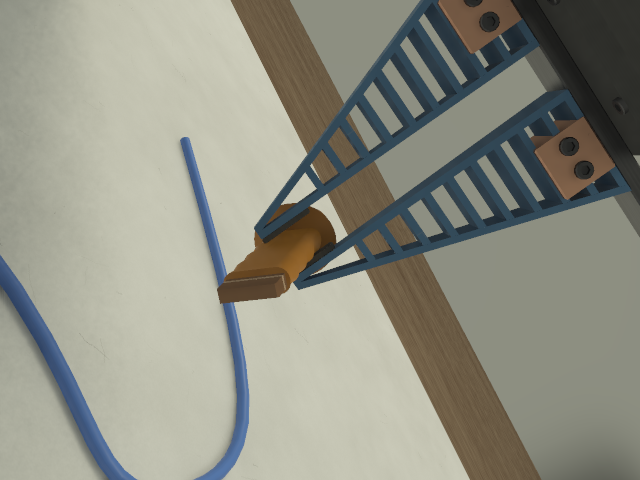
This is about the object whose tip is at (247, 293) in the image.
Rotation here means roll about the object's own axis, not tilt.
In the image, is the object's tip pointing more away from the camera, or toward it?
Toward
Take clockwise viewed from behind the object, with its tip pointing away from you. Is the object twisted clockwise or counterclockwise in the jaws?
Counterclockwise
